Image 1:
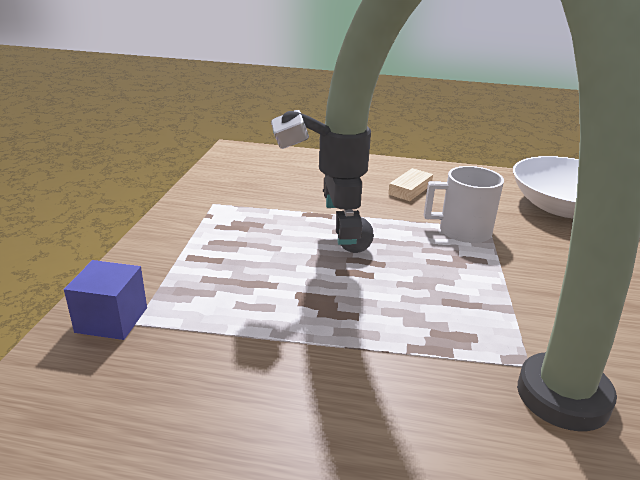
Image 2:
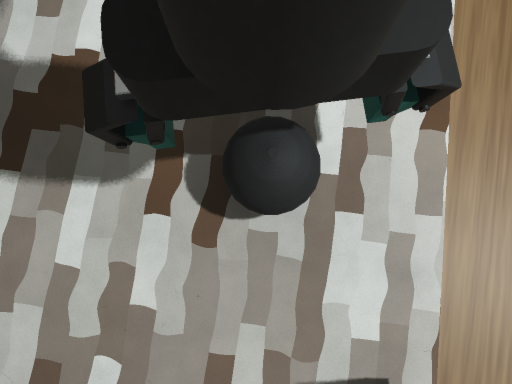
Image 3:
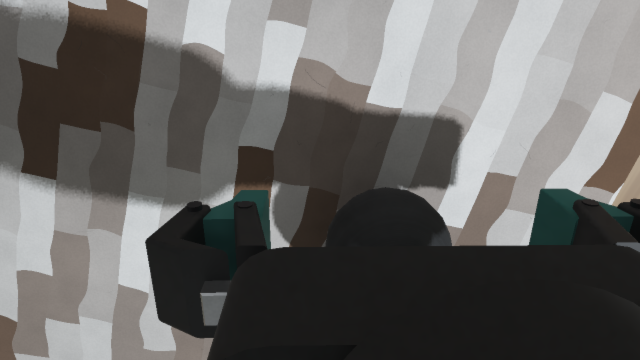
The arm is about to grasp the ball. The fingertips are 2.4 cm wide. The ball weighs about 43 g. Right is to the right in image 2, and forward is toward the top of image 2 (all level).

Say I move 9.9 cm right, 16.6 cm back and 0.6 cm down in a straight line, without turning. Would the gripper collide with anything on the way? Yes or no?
Yes
